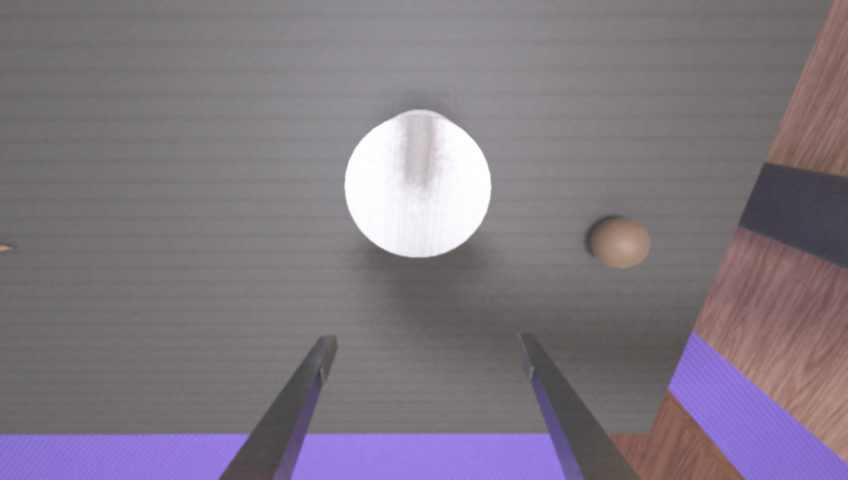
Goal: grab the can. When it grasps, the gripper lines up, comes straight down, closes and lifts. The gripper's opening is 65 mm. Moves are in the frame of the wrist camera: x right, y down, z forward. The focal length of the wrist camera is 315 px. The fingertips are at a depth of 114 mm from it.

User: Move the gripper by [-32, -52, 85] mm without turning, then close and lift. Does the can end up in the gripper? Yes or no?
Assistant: No

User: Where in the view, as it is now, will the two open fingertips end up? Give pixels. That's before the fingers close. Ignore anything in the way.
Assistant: [323, 216] and [425, 215]
